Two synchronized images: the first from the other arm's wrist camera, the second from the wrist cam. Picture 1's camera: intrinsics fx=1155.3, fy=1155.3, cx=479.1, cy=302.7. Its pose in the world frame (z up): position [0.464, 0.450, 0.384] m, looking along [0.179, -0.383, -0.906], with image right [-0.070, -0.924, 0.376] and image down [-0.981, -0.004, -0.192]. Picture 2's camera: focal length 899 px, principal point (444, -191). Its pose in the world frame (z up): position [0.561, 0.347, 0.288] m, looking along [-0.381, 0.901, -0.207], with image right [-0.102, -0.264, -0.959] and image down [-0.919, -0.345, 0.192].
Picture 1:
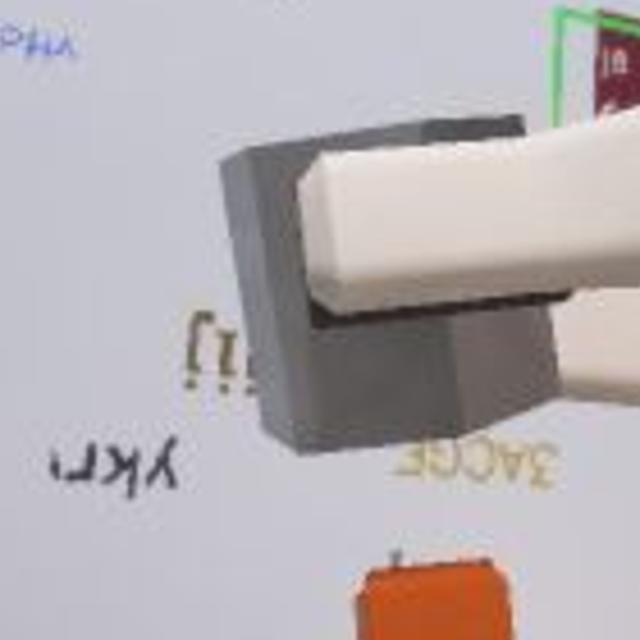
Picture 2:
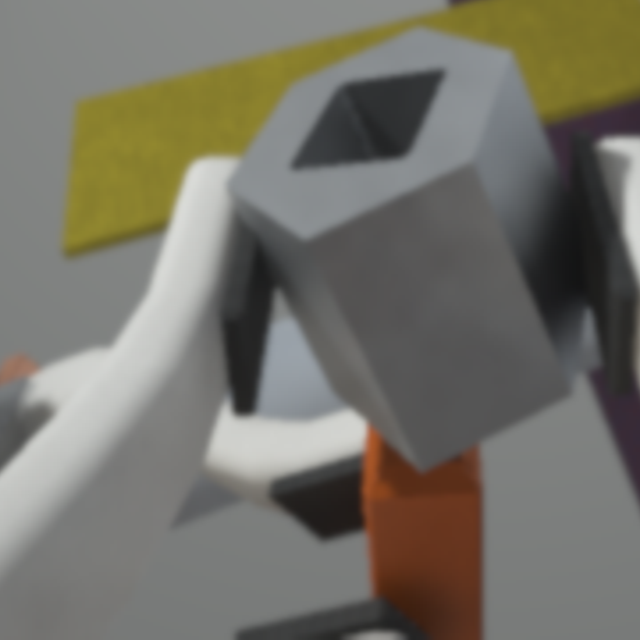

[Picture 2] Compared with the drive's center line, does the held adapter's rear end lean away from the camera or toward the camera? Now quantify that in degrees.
Away, 6°
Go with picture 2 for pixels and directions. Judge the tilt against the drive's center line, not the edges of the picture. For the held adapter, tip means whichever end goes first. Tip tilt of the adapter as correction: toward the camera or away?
As correction, the tip should be tilted 6° away from the camera.
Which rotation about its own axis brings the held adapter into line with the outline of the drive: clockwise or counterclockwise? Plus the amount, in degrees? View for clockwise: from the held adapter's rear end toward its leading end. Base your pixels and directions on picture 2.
Counterclockwise, 19°
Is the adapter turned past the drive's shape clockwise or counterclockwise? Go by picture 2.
clockwise
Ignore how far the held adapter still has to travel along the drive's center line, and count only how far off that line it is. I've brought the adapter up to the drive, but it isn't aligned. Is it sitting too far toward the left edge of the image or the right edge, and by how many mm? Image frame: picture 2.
The right edge, 5.2 mm
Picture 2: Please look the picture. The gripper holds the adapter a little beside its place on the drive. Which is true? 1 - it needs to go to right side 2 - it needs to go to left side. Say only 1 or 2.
2
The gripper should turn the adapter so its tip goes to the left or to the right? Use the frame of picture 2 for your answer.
So the tip goes to the left.
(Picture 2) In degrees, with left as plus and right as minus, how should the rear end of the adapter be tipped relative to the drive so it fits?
-19°
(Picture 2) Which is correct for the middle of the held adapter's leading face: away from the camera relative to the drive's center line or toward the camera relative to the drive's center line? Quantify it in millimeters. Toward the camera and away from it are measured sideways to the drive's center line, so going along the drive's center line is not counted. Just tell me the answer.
Toward, 0.2 mm
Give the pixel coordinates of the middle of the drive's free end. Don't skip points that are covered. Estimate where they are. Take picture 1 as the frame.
(426, 566)
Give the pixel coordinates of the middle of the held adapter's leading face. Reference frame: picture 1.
(409, 416)
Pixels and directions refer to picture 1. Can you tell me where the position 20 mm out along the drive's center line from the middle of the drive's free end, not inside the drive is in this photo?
(407, 351)
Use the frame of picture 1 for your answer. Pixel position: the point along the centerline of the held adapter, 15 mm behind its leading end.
(386, 265)
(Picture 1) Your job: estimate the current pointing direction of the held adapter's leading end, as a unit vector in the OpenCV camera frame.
[0.14, 0.99, 0.09]
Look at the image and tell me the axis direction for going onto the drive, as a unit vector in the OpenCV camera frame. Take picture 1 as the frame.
[0.10, 0.96, -0.26]
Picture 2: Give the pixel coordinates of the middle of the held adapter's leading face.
(467, 327)
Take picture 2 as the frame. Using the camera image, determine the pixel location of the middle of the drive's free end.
(421, 423)
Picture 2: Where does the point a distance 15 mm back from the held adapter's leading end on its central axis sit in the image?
(415, 215)
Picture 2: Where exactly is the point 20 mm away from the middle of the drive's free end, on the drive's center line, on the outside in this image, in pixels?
(416, 290)
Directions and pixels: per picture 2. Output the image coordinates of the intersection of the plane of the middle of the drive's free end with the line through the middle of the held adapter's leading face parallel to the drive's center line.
(468, 423)
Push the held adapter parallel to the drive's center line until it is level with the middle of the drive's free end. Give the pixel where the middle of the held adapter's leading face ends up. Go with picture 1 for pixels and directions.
(423, 568)
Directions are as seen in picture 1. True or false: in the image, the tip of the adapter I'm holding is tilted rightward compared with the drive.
True
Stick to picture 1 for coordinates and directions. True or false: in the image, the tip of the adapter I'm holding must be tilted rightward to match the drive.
False
